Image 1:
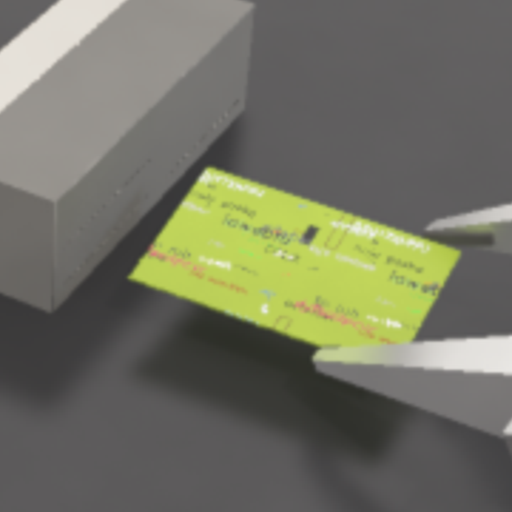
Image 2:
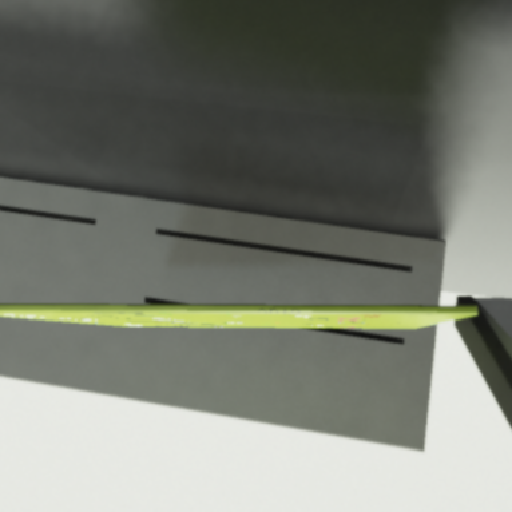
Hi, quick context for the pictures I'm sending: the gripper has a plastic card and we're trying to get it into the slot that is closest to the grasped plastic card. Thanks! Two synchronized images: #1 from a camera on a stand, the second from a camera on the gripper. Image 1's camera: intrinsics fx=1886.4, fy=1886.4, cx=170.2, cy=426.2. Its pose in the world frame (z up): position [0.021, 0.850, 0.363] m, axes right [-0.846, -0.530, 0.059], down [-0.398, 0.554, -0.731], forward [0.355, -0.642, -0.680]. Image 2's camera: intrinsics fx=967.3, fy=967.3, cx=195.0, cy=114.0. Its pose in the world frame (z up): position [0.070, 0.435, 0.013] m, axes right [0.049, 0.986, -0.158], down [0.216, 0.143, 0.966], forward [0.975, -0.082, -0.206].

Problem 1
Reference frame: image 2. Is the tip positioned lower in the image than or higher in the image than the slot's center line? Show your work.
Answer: Tip at (266, 324), slot at (271, 320)
Gap along the axis ≈ 21.8 mm
Pushed straight in, it lands at (271, 326)
Its miss has a component of 6.1 px toward the bottom of the picture
Scale that way ≈ 4.92 px/mm
Offset = 6.1 / 4.92 = 1.2 mm
Answer: lower

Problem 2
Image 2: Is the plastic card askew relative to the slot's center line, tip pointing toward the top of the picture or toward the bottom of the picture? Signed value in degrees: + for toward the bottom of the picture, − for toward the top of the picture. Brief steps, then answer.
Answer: Tip at (266, 324)
50 mm back along its center line: (237, 317)
If it were straight, that would be at (247, 319)
The difference has a component of 1.2 px toward the top of the picture
At about 7.51 px/mm, that's 1.2 / 7.51 = 0.2 mm
Its back end leans asin(0.2 / 50) = 0° that way
Answer: 0

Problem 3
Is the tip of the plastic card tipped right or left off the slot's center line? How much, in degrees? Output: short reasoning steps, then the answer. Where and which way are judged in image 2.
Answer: Tip at (266, 324)
50 mm back along its center line: (237, 317)
If it were straight, that would be at (247, 319)
The difference has a component of 10.0 px left
At about 7.34 px/mm, that's 10.0 / 7.34 = 1.4 mm
Its back end leans asin(1.4 / 50) = 2° that way, so its tip points right
Answer: 2 degrees right

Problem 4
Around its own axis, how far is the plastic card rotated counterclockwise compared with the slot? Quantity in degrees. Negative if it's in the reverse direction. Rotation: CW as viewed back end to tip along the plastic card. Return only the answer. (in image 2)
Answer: 9
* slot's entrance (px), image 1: (108, 202)
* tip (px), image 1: (169, 221)
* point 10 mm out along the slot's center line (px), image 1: (136, 212)
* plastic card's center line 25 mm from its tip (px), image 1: (242, 246)
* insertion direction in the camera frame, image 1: [-0.88, -0.36, 0.31]
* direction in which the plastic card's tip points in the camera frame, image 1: [-0.89, -0.34, 0.29]
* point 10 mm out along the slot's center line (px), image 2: (269, 319)
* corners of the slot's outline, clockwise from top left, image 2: (149, 297), (399, 337), (398, 344), (148, 303)
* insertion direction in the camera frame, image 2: [0.12, 0.23, 0.97]
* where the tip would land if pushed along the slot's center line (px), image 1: (108, 199)

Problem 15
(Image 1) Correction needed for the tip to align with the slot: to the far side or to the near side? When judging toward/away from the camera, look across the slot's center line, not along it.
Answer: far side
